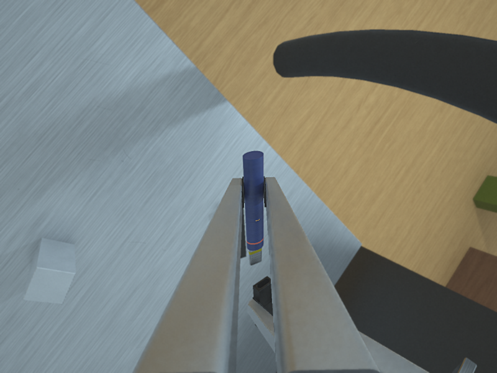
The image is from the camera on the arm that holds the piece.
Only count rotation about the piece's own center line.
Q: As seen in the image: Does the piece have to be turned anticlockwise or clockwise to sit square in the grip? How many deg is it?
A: clockwise, 26 degrees

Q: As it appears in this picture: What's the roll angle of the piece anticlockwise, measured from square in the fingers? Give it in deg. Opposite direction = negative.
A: 26

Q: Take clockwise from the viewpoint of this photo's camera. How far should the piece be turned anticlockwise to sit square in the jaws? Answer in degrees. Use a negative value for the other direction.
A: -26

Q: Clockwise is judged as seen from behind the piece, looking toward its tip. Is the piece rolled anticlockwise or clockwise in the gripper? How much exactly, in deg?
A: anticlockwise, 26 degrees
